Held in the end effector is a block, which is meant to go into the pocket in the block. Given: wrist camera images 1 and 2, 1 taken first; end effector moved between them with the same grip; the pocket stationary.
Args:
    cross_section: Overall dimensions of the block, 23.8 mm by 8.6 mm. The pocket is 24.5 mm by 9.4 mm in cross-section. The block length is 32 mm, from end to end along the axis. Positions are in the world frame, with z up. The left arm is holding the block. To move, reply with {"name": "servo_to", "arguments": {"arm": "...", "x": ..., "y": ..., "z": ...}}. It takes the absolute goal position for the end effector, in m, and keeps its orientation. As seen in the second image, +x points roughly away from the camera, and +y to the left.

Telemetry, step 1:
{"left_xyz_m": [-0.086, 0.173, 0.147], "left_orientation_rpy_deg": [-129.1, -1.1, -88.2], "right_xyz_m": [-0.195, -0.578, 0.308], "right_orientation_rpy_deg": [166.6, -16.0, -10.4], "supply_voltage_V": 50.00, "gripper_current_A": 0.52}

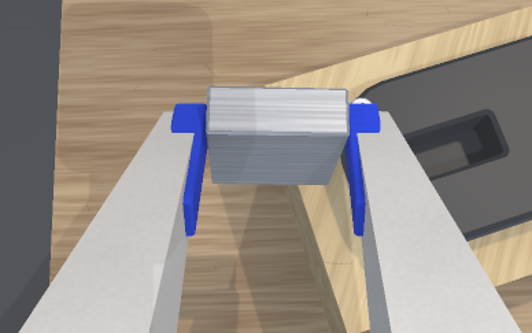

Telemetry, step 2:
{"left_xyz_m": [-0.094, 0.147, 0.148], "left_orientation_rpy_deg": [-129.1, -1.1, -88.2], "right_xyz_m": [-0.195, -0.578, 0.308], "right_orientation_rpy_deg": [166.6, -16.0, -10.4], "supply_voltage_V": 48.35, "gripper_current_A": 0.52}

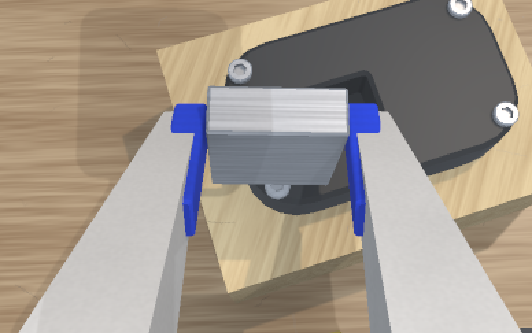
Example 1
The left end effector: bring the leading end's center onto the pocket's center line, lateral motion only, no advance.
{"name": "servo_to", "arguments": {"arm": "left", "x": -0.080, "y": 0.137, "z": 0.148}}

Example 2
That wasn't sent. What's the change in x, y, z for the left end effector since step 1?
[-0.008, -0.026, 0.001]

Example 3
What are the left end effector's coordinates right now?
[-0.094, 0.147, 0.148]
